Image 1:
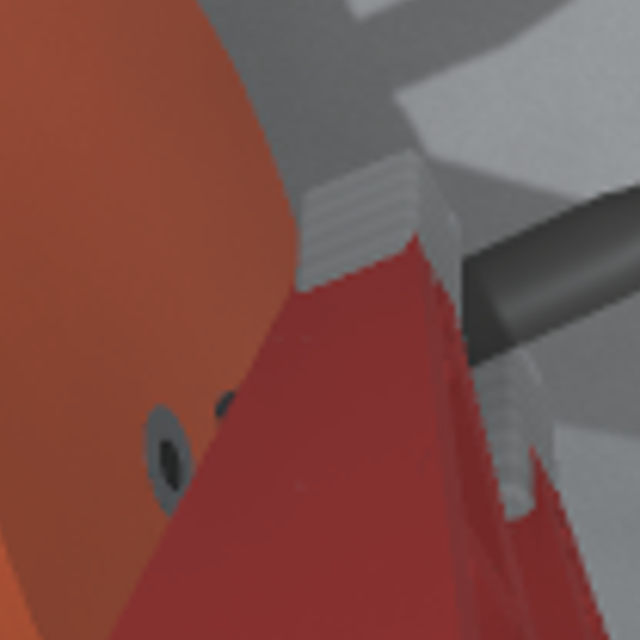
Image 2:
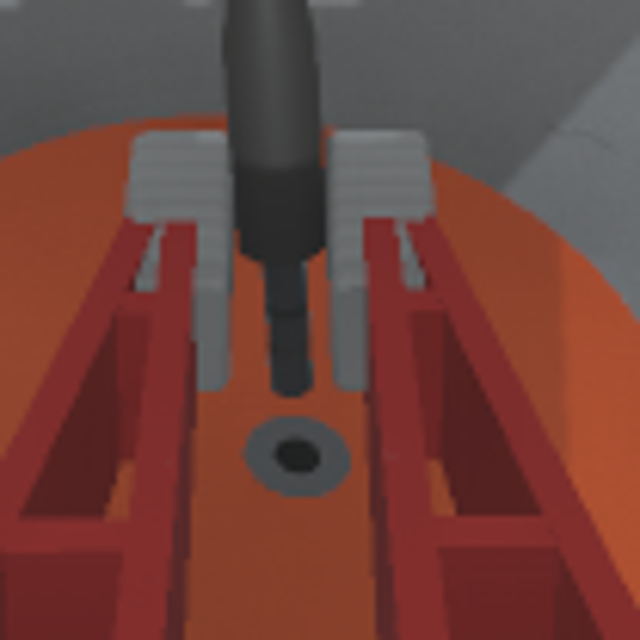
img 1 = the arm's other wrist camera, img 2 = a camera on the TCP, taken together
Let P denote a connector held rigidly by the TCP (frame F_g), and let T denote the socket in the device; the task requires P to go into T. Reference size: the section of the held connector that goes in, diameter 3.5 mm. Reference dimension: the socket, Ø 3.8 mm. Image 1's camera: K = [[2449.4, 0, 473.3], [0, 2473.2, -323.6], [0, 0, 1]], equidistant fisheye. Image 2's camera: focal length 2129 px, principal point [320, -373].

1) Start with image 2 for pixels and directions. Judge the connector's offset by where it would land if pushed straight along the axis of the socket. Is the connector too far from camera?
Yes
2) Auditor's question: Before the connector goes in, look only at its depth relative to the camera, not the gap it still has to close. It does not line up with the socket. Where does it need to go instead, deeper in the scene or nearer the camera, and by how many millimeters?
Nearer the camera, 2.9 mm
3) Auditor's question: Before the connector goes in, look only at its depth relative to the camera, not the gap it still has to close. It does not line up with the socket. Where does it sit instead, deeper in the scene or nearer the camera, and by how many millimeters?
Deeper in the scene, 2.9 mm
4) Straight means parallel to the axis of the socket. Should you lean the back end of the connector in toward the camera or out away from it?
toward
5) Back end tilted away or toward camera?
away
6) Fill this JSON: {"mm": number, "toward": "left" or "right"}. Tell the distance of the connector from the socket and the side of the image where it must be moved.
{"mm": 1.2, "toward": "right"}
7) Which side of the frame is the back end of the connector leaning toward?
Left
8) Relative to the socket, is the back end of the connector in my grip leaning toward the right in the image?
No
